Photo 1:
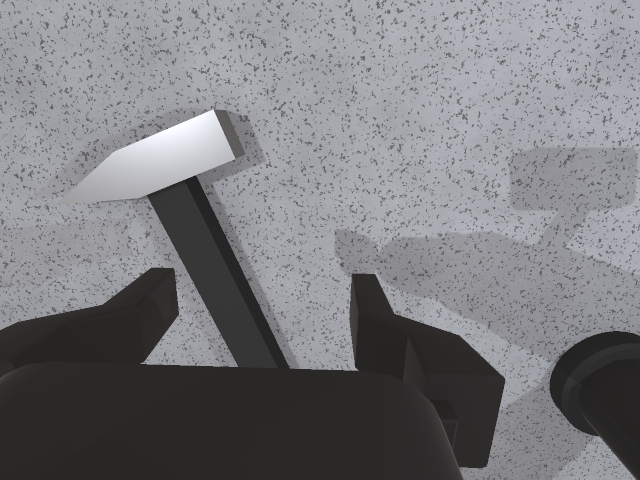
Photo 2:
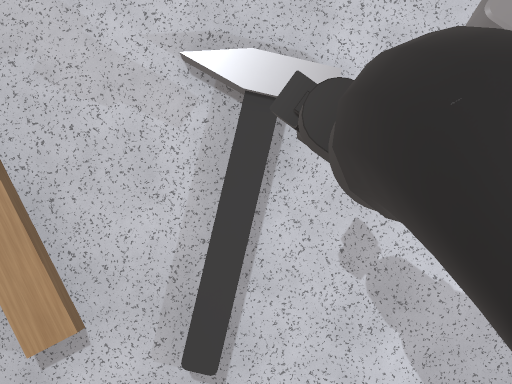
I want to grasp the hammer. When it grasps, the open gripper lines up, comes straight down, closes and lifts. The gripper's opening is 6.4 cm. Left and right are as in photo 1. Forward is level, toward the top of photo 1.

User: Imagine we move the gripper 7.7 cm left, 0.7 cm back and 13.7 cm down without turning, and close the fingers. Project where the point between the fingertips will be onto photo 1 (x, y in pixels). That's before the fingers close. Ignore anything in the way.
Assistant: [187, 217]

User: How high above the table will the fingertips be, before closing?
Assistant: 0.5 cm

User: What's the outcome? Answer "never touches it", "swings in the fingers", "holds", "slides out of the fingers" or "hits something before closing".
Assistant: swings in the fingers

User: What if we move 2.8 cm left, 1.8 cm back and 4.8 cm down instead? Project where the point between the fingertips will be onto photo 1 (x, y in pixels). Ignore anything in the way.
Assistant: [224, 283]

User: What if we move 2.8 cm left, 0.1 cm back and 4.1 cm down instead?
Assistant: [218, 257]

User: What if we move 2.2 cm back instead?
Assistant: [266, 345]

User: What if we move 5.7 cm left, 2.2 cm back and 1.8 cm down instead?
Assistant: [140, 321]

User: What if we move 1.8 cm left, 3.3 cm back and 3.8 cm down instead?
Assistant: [242, 320]

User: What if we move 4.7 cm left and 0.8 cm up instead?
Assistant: [126, 304]

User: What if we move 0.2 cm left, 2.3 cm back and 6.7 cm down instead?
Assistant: [279, 278]

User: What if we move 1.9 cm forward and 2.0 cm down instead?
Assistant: [267, 228]
